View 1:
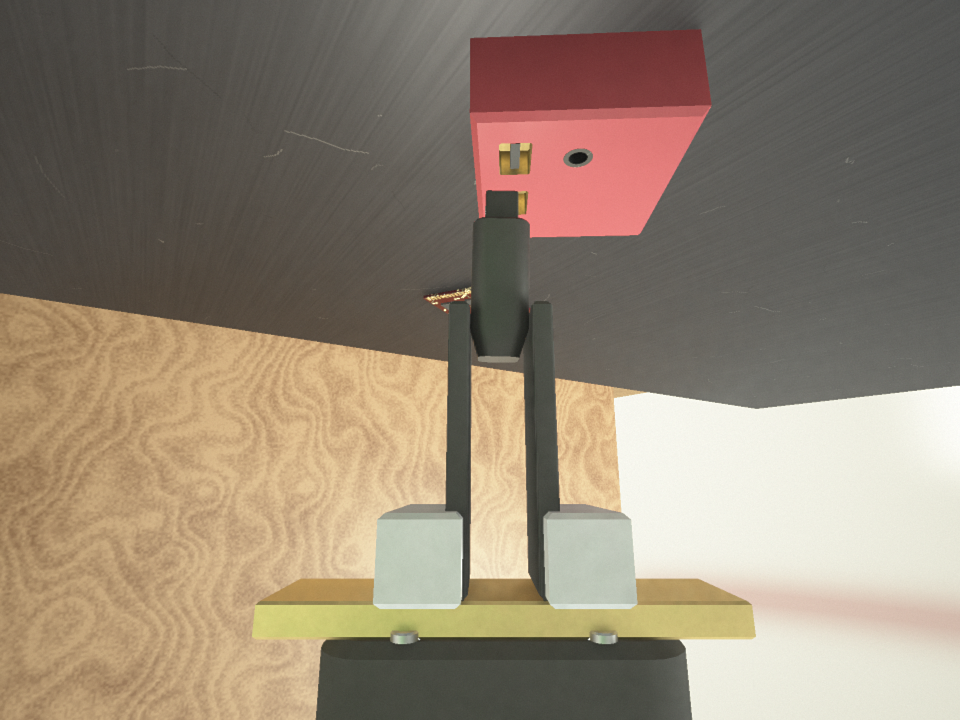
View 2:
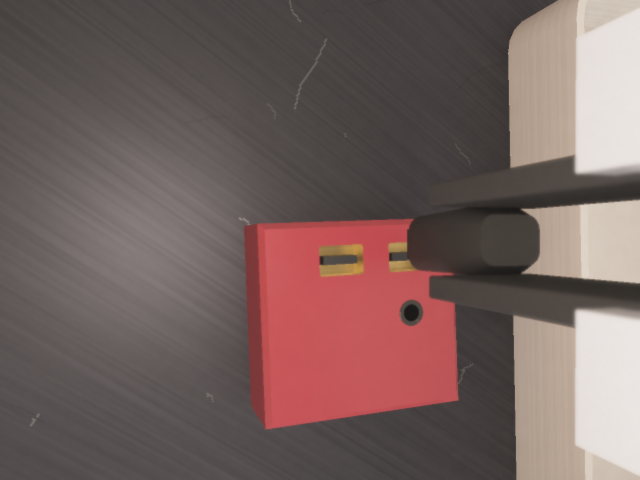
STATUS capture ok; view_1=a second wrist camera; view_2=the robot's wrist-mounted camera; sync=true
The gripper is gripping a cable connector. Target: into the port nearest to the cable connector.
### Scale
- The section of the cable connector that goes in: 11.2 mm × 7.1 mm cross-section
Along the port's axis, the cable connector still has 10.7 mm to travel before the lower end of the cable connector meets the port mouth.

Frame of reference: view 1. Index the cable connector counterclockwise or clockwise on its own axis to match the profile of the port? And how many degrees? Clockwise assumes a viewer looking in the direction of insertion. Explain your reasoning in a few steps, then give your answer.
Across its tip, its midline runs from (485, 201) to (516, 201)
Matched to the port, that would run from (485, 201) to (517, 201)
So it's rolled about 2° clockwise
Answer: 2° counterclockwise
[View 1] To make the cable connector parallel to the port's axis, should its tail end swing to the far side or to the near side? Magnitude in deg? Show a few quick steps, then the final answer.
If it were straight, the cable connector would be seen about 58° from end-on
It's seen about 65° from end-on
Its tail end leans 65 - 58 = 7° to the far side, so its tip points to the near side
Answer: 7° to the near side
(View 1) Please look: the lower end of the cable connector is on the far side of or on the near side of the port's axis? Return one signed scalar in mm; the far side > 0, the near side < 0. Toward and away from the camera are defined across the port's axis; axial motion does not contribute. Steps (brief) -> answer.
View 1: tip at (501, 201), port at (515, 159)
View 2: tip at (428, 243), port at (409, 256)
Let g be the gap along the axis, d the offset away from view 1's camera, and s the offset to the right in view 1
s ≈ -3.3 mm
In view 1 it looks 8.6 mm out along the axis: 0.81 g + 0.59 d + 0.01 s = 8.6
In view 2 it looks 4.4 mm out along the axis: 0.46 g - 0.88 d + 0.11 s = 4.4
Solving: g = 10.6 mm, d = 0.1 mm
Answer: +0.1
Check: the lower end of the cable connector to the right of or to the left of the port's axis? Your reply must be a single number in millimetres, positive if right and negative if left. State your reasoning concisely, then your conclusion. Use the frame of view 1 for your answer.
Tip at (501, 201), port at (515, 159)
Gap along the axis ≈ 10.7 mm
Pushed straight in, it lands at (500, 160)
Its miss has a component of 14.4 px left
Scale that way ≈ 4.3 px/mm
Offset = 14.4 / 4.3 = 3.3 mm
Answer: -3.3
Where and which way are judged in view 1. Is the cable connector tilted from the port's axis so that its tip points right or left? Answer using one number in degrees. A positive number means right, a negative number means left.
+2
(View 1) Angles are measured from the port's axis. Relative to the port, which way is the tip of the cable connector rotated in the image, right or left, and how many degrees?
Right, 2 degrees
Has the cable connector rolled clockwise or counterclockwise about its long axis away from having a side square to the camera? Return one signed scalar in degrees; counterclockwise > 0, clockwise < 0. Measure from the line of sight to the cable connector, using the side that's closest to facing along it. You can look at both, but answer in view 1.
-2
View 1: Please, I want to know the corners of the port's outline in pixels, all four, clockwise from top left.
(498, 143), (532, 142), (529, 174), (499, 175)
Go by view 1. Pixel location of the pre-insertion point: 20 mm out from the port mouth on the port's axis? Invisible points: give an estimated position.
(516, 237)
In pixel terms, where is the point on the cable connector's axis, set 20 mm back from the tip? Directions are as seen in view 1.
(499, 286)
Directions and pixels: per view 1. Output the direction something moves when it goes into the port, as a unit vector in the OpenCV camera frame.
[0.00, -0.97, 0.25]
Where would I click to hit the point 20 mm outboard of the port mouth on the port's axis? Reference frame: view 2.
(451, 259)
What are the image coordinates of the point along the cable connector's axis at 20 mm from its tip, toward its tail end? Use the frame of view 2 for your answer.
(467, 242)
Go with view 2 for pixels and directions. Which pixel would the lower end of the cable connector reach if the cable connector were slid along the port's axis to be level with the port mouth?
(408, 243)
